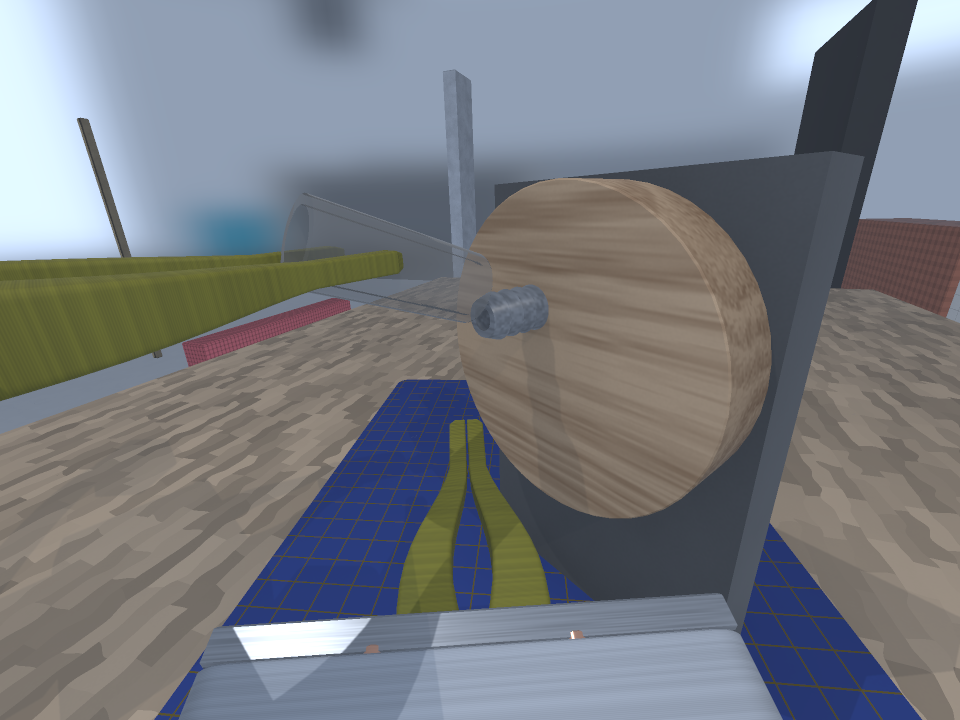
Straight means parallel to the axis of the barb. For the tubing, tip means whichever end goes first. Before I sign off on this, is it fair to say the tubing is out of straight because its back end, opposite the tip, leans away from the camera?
No
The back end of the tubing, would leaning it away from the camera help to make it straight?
Yes
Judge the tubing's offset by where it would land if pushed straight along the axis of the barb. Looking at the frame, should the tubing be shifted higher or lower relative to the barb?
Lower
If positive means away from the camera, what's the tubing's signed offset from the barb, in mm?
-3 mm
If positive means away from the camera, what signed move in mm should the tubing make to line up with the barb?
+3 mm
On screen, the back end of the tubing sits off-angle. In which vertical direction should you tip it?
Down
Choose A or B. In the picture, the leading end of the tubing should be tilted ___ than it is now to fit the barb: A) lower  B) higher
B
